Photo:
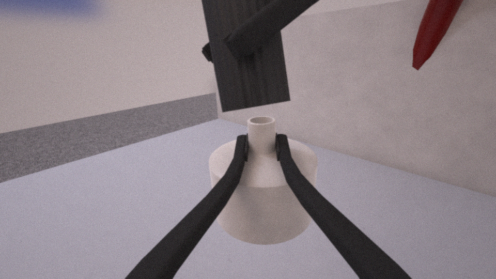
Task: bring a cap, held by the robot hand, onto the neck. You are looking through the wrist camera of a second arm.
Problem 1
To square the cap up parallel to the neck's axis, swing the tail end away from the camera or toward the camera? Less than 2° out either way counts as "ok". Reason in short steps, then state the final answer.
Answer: If it were straight, the cap would be seen about 76° from end-on
It's seen about 90° from end-on
Its tail end leans 90 - 76 = 14° away from the camera, so its leading end points toward the camera
Final answer: toward
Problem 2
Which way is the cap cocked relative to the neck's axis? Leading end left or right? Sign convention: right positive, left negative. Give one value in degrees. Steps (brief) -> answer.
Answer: Leading end at (256, 106)
20 mm back along its center line: (242, 24)
If it were straight, that would be at (253, 17)
The difference has a component of 11.6 px left
At about 4.3 px/mm, that's 11.6 / 4.3 = 2.7 mm
Its tail end leans asin(2.7 / 20) = 8° that way, so its leading end points right
Final answer: 8
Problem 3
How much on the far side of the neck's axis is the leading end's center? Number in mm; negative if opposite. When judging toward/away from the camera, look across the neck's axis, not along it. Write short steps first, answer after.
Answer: Leading end at (256, 106), neck at (261, 120)
Gap along the axis ≈ 13.4 mm
Pushed straight on, it lands at (257, 153)
Its miss has a component of 32.2 px toward the camera
Scale that way ≈ 1.03 px/mm
Offset = 32.2 / 1.03 = 31.3 mm
Final answer: -31.3
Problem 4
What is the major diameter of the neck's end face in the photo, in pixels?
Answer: 28
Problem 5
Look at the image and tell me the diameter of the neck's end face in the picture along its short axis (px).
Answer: 8
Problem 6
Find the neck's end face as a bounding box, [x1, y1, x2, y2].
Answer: [247, 116, 275, 124]
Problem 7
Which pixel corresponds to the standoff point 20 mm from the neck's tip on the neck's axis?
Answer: (260, 69)
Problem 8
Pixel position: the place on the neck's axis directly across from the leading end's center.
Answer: (260, 87)
